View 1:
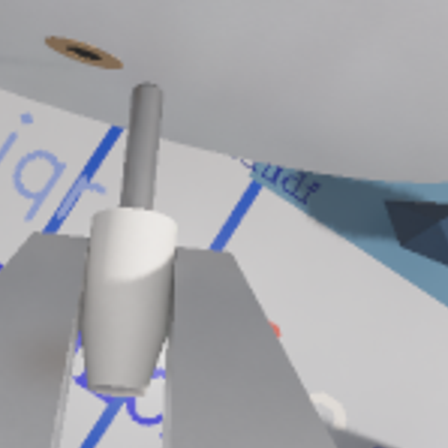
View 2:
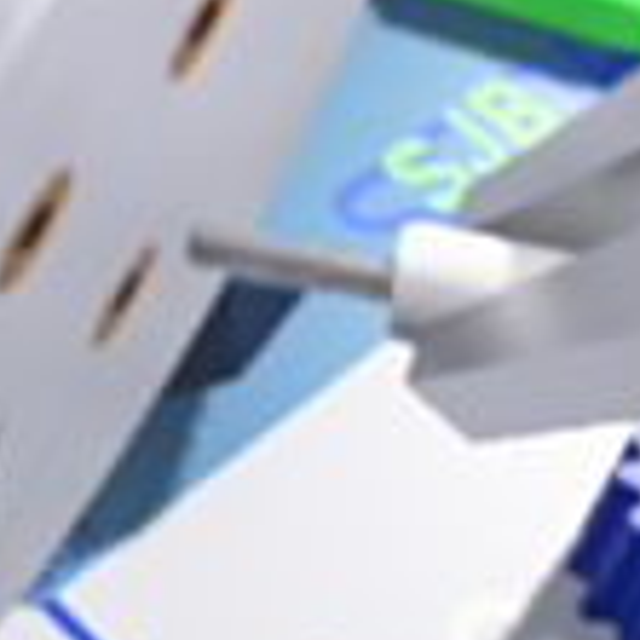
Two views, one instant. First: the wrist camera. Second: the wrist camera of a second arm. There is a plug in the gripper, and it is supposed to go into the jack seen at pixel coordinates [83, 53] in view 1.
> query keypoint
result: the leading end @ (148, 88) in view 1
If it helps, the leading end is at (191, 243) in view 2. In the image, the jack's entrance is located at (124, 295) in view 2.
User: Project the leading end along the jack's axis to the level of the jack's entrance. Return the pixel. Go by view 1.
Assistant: (152, 75)
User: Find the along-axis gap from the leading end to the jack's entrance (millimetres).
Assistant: 1.7 mm
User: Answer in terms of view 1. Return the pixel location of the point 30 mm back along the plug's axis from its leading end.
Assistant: (124, 321)
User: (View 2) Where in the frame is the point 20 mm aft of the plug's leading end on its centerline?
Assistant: (426, 287)
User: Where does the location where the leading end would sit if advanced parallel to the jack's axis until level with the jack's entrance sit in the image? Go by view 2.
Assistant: (174, 233)
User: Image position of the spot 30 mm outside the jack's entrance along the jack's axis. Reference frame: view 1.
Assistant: (5, 281)
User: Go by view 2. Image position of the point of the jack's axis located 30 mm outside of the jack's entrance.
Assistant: (449, 482)
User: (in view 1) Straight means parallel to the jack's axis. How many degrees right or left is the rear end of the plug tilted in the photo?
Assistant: 11° right.
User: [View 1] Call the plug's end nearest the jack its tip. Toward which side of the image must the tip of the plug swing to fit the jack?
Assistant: Right
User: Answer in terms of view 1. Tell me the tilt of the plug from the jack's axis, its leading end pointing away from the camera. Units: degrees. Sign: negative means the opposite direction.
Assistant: 16
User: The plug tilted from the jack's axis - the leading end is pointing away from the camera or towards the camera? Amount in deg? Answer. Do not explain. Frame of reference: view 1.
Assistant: away, 16°
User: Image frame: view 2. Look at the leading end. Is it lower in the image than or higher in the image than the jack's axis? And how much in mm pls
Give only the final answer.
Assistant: higher, 6.8 mm
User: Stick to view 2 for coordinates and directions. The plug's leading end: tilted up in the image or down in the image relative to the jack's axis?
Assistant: down
